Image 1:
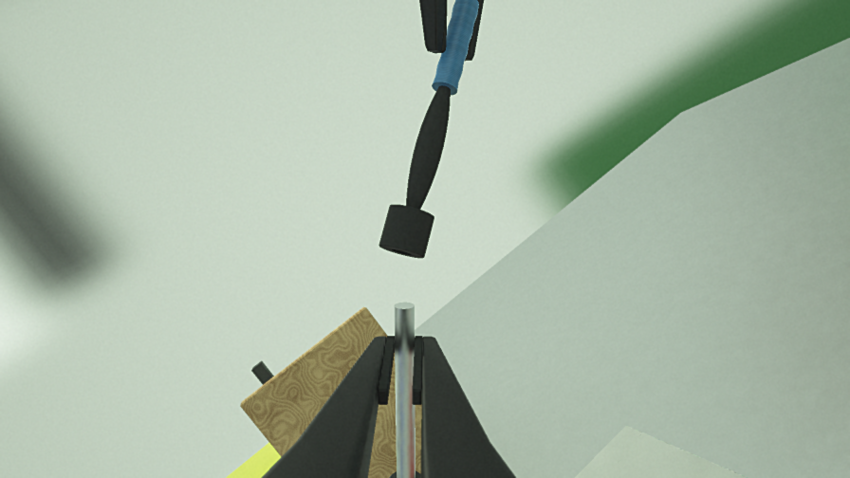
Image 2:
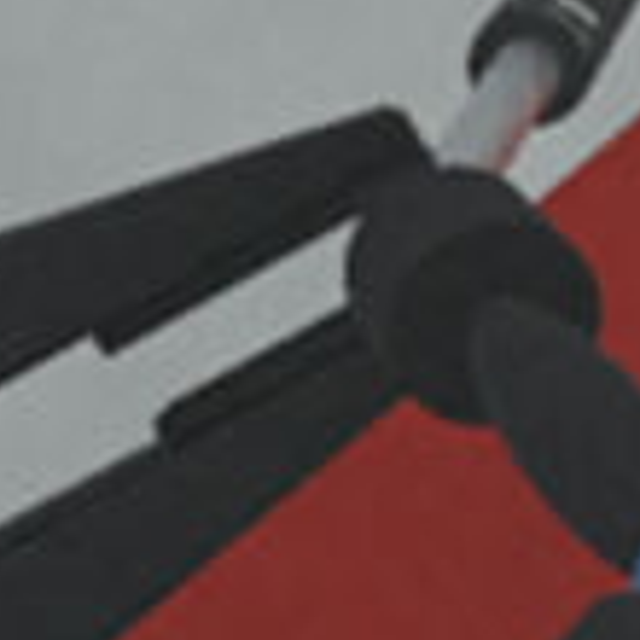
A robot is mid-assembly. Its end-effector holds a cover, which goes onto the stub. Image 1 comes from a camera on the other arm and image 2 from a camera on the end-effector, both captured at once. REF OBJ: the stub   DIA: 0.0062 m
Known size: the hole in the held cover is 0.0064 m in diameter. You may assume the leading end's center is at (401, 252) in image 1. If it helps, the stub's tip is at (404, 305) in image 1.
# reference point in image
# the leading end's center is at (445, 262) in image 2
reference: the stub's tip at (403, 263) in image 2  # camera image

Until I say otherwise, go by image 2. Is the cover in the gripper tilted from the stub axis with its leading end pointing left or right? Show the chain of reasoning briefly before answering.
Leading end at (445, 262)
30 mm back along its center line: (570, 416)
If it were straight, that would be at (354, 414)
The difference has a component of 207.0 px right
At about 16.31 px/mm, that's 207.0 / 16.31 = 12.7 mm
Its tail end leans asin(12.7 / 30) = 25° that way, so its leading end points left
=> left
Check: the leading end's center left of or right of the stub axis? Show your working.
Leading end at (445, 262), stub at (403, 263)
Gap along the axis ≈ 14.6 mm
Pushed straight on, it lands at (481, 202)
Its miss has a component of 81.6 px right
Scale that way ≈ 13.3 px/mm
Offset = 81.6 / 13.3 = 6.1 mm
=> right
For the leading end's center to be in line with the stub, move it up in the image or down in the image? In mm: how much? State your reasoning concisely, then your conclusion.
Leading end at (445, 262), stub at (403, 263)
Gap along the axis ≈ 14.6 mm
Pushed straight on, it lands at (481, 202)
Its miss has a component of 61.4 px up in the image
Scale that way ≈ 12.76 px/mm
Offset = 61.4 / 12.76 = 4.8 mm
=> 4.8 mm down
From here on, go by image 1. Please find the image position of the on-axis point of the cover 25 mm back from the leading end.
(421, 176)
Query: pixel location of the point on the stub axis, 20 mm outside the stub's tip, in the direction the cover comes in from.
(403, 240)
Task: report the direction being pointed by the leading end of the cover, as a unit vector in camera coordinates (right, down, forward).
[-0.25, 0.96, -0.14]
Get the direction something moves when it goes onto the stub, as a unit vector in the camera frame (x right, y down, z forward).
[0.00, 0.98, 0.22]
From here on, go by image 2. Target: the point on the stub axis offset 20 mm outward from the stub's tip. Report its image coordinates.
(345, 352)
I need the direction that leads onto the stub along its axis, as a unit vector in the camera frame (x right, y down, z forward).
[0.02, -0.26, 0.97]
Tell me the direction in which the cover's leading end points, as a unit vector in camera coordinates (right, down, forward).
[-0.41, -0.28, 0.87]
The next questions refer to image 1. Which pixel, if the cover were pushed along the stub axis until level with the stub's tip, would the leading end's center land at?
(401, 297)
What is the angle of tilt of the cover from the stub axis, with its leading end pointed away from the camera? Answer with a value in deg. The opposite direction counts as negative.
-20
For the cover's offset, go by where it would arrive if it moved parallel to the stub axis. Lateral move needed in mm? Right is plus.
0.7 mm
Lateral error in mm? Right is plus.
-0.7 mm
